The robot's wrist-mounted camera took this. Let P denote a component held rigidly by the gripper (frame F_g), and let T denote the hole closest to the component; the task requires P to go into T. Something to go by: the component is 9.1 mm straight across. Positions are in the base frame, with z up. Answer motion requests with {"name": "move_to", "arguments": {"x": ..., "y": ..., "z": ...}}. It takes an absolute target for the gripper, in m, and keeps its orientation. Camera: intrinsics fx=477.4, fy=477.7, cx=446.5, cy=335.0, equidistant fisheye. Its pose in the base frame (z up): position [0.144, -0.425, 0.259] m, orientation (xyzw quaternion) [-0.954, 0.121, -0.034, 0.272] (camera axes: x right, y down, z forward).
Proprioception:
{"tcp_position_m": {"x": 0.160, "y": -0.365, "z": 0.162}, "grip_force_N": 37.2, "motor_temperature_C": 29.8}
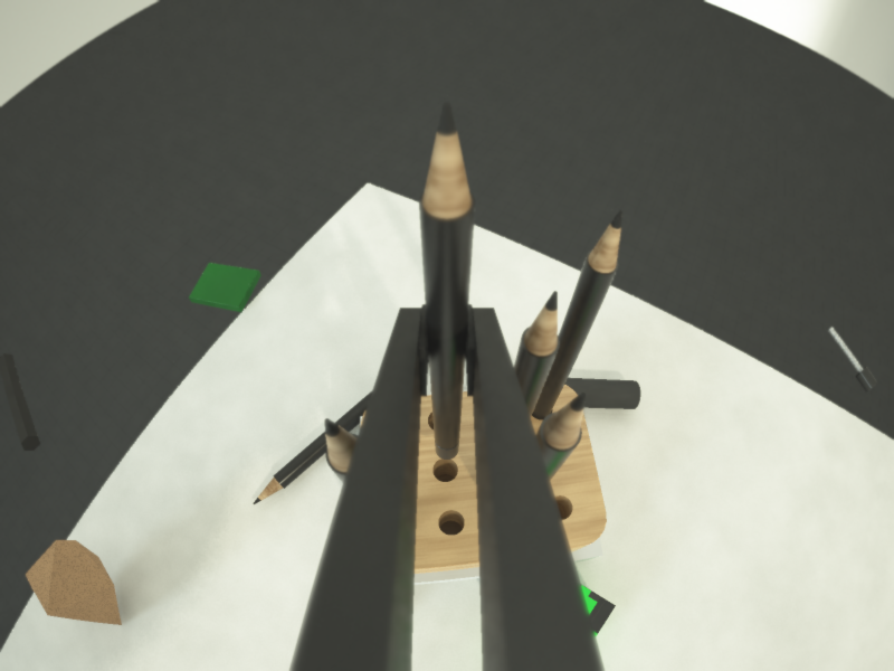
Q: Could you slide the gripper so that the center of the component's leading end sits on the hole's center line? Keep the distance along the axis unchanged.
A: {"name": "move_to", "arguments": {"x": 0.158, "y": -0.369, "z": 0.162}}

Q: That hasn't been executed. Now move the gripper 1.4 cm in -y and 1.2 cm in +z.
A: {"name": "move_to", "arguments": {"x": 0.160, "y": -0.379, "z": 0.174}}
